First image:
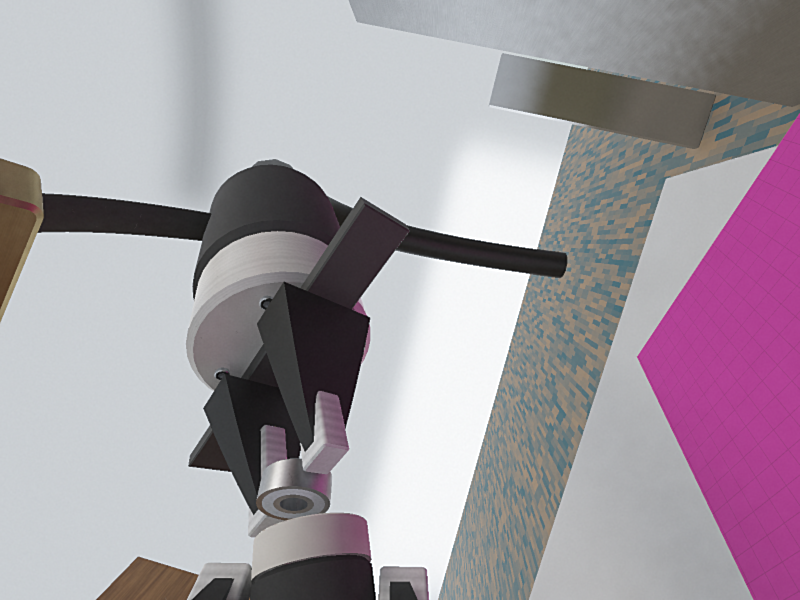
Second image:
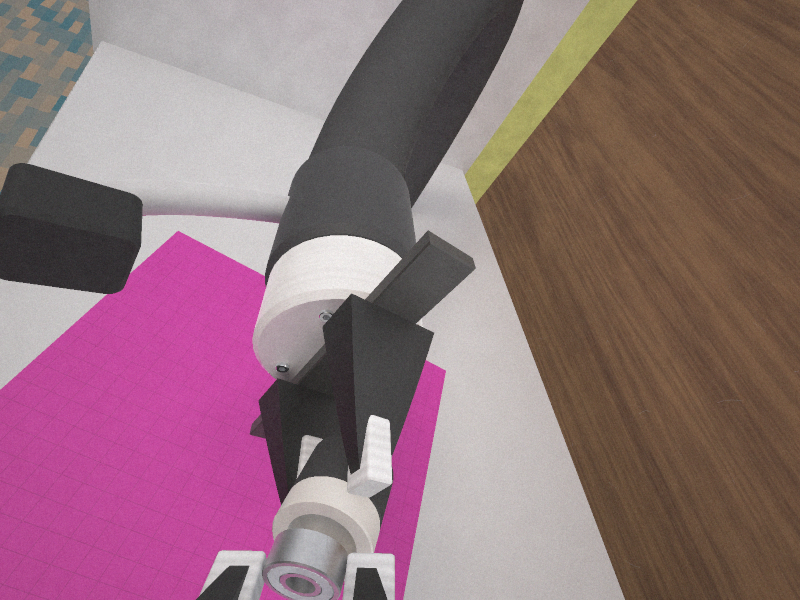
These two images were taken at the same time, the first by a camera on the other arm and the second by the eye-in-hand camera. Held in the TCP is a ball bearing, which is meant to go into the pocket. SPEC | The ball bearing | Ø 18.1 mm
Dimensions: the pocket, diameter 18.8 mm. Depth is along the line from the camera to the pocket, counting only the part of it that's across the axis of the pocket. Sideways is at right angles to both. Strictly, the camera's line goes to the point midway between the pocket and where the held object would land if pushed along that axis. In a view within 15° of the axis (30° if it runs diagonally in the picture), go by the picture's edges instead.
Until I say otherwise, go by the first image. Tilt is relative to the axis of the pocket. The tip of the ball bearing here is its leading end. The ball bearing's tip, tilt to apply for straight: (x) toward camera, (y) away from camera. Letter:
y

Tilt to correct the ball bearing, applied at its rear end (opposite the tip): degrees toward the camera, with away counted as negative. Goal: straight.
8°

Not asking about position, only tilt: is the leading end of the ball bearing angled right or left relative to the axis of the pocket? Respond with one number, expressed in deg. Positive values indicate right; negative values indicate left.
-9

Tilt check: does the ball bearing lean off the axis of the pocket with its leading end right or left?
left

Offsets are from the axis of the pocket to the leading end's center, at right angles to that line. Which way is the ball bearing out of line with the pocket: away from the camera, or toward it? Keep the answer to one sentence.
It is out of line toward the camera.

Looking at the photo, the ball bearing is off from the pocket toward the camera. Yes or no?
Yes

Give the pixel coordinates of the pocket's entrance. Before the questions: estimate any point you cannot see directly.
[312, 531]

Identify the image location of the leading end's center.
[293, 504]

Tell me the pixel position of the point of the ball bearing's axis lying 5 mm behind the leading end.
[296, 484]

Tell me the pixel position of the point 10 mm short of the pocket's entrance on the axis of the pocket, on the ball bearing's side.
[311, 489]

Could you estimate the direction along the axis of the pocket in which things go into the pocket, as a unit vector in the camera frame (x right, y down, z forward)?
[0.19, 0.71, -0.68]

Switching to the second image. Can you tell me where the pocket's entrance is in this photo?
[320, 543]

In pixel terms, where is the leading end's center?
[311, 551]

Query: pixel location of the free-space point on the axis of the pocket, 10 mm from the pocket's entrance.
[304, 581]

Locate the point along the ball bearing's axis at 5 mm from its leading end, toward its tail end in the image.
[303, 574]

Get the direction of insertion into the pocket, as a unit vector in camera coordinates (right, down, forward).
[0.18, -0.31, 0.93]

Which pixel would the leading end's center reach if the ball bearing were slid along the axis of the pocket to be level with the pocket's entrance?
[321, 528]

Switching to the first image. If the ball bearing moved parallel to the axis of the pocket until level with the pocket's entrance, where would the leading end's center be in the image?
[293, 532]
